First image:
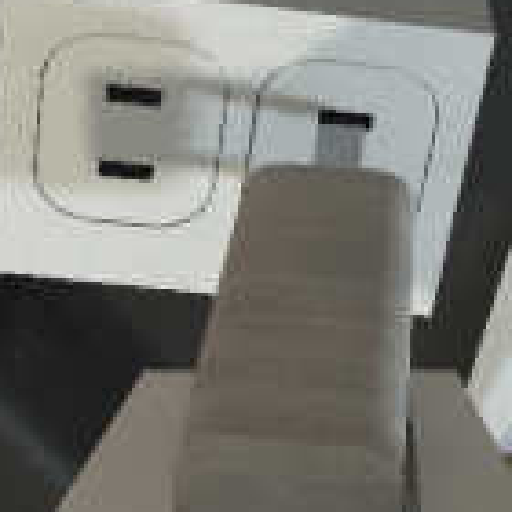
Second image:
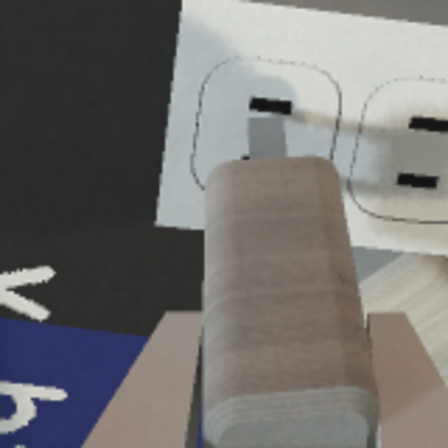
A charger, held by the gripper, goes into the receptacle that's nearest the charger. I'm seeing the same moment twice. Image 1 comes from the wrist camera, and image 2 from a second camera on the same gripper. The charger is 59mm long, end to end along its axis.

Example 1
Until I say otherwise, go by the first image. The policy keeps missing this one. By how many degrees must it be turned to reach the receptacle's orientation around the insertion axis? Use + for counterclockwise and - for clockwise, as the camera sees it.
-7°

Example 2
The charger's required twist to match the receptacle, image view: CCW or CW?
CW

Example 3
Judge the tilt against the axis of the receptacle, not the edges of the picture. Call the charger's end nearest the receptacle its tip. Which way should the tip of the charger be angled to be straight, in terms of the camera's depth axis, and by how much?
Toward the camera, 3°

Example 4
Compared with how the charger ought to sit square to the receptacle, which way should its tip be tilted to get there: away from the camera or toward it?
Toward it

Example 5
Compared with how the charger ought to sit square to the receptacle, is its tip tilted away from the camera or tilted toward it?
Away from the camera

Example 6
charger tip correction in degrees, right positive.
-6

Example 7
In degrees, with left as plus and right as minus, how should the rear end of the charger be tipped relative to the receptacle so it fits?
-6°
